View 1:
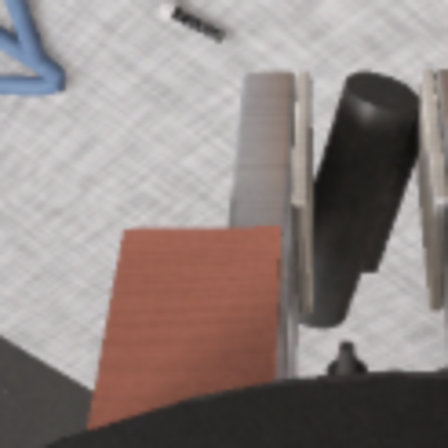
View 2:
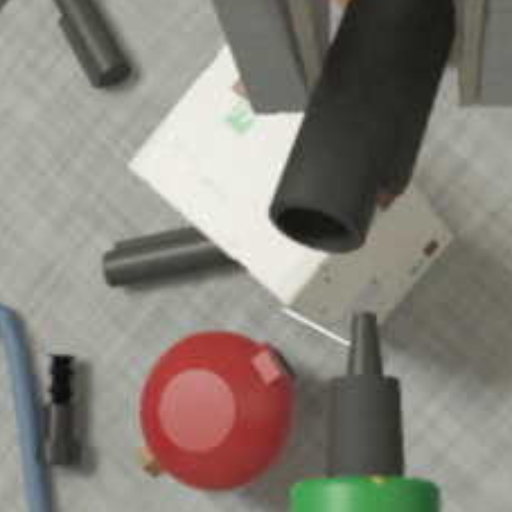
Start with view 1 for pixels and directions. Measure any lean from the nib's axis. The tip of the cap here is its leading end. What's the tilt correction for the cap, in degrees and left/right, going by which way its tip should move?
16° right
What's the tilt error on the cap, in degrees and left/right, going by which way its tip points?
16° left
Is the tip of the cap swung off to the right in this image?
No.
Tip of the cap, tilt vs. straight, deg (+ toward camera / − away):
9°
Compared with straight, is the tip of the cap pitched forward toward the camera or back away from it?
The tip is pitched forward toward the camera.
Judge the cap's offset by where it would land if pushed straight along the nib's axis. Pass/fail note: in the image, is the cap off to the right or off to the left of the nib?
Off to the left
